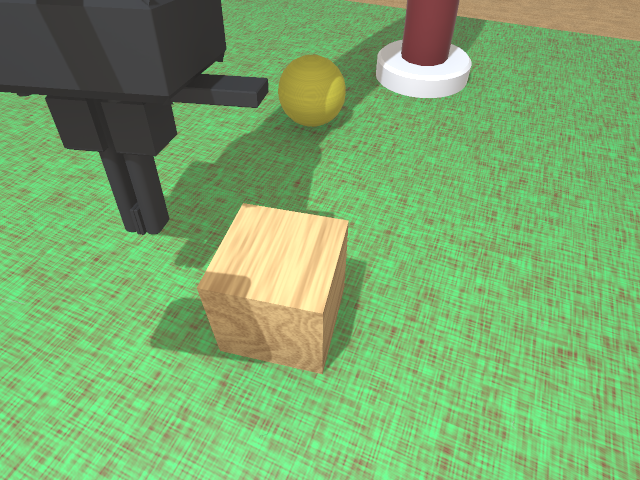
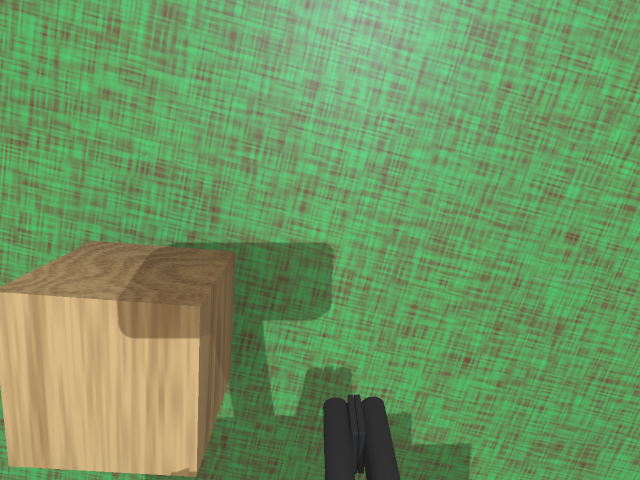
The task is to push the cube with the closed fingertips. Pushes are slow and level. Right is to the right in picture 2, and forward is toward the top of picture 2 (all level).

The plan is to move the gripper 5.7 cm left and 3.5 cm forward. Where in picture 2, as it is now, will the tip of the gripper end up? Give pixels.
(153, 307)

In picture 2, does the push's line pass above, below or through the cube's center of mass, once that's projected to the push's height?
Above it

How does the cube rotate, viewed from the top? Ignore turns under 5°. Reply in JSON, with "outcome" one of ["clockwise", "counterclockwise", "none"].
{"outcome": "counterclockwise"}

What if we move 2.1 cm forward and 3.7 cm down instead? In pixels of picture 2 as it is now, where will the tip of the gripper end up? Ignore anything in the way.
(344, 303)
